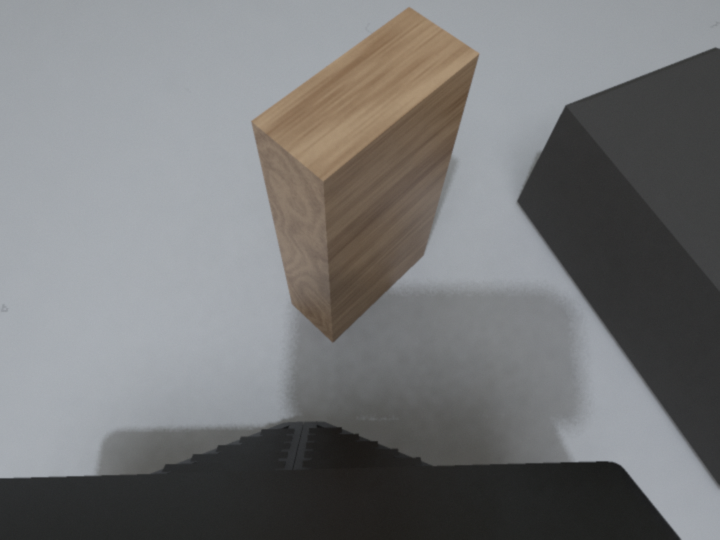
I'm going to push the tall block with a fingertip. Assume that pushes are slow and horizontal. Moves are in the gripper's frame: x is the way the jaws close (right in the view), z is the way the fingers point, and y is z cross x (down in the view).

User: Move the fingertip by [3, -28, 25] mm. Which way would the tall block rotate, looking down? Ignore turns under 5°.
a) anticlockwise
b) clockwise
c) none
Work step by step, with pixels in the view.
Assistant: The push goes from [304, 435] to [316, 302].
In the view, it goes mostly up.
The center of mass is at [363, 208]. Projected to the push's height, it's at [360, 258].
The push's line passes left of the center of mass.
Pushing up, left of the center of mass, turns it clockwise.
Answer: b
